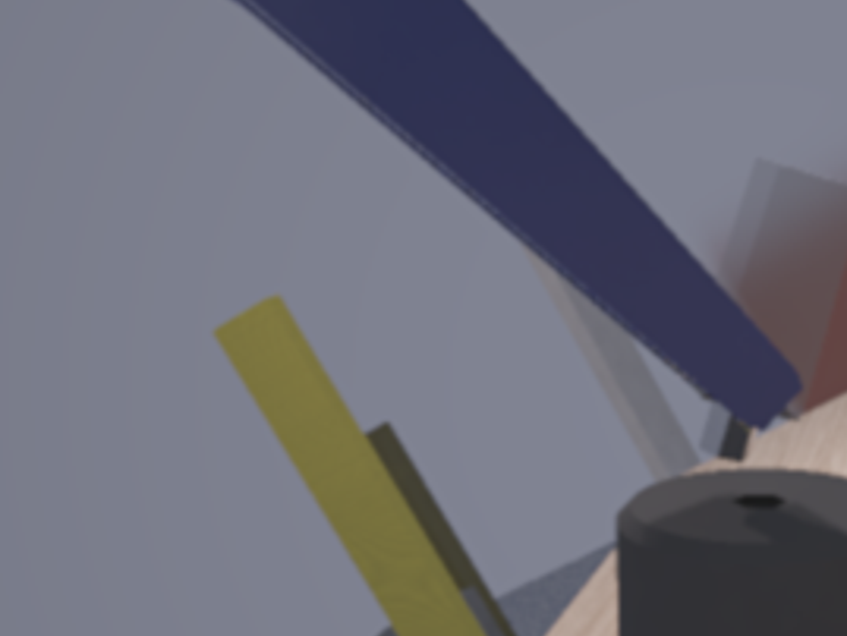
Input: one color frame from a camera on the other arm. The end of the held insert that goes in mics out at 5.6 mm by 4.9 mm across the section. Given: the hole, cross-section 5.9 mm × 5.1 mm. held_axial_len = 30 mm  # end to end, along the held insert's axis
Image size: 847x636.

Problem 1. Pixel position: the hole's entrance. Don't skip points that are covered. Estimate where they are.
(759, 500)

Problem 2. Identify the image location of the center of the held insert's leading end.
(723, 453)

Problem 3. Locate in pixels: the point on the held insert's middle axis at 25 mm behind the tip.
(795, 221)

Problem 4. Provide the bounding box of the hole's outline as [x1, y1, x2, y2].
[732, 493, 786, 508]

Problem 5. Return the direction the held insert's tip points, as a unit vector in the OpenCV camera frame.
[-0.29, 0.94, 0.18]

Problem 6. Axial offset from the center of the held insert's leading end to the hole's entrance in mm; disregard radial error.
4.1 mm

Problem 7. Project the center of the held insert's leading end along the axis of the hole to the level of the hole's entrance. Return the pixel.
(723, 491)

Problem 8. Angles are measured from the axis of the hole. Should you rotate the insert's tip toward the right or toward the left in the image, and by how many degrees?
Toward the right, 17.0°

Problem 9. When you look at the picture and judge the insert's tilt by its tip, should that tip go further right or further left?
The tip should go further right.

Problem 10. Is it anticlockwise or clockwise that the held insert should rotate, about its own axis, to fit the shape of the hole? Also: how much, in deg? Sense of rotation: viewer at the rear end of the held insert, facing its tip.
Hard to tell from this view: probably between 22.0° clockwise and 6.0° anticlockwise. A closer look or another angle would help.

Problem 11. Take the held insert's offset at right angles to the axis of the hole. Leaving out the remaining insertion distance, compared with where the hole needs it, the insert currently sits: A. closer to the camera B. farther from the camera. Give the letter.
B

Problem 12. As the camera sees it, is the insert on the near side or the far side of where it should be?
the far side
